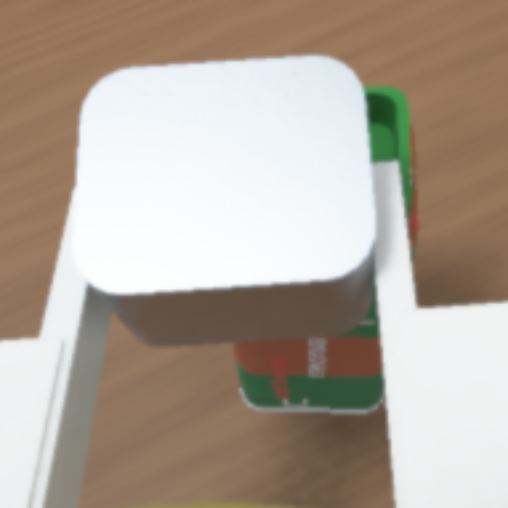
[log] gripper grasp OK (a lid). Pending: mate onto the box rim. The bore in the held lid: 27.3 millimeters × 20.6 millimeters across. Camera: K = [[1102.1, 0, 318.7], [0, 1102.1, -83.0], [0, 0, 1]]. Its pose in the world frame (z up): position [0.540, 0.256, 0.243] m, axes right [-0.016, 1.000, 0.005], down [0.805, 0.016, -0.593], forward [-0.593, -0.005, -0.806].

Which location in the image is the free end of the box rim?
(314, 149)
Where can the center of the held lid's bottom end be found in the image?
(246, 240)
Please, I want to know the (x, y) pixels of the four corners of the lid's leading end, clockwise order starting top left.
(126, 156), (360, 140), (377, 333), (119, 351)
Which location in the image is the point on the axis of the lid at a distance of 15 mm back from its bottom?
(234, 203)
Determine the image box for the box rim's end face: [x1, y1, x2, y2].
[213, 83, 412, 220]
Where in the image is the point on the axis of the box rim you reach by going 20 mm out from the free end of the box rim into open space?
(314, 79)
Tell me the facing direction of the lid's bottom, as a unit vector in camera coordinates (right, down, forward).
[0.03, 0.54, 0.84]
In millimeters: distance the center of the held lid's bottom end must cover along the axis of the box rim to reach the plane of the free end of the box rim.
1.4 mm
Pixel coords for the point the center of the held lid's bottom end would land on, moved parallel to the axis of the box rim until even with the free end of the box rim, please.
(246, 244)
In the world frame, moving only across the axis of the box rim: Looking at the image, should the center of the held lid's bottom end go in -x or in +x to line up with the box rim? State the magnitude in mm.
13.4 mm -x
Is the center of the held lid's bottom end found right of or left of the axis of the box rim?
Left
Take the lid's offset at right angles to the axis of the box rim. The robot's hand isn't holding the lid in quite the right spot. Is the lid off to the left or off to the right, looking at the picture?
It's off to the left.
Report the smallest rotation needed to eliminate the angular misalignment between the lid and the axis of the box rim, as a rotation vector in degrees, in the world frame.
[-2, -4, 0]
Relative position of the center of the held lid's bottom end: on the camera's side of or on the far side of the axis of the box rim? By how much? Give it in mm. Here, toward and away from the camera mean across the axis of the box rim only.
12.6 mm to the camera's side
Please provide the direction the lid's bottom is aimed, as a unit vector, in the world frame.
[-0.07, 0.04, -1.00]
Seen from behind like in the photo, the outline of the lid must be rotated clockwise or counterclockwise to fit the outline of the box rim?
clockwise
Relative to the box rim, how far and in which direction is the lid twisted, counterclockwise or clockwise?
It's twisted 4° counterclockwise.
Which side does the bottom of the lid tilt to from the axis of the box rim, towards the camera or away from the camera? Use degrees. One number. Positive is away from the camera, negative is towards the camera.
4
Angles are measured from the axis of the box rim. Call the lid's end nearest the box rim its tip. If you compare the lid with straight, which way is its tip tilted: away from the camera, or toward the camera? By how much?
Away from the camera, 4 degrees
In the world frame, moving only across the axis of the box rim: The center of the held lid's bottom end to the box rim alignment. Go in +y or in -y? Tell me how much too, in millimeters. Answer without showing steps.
8.6 mm +y
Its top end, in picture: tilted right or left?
left
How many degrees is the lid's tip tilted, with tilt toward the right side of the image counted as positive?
2°
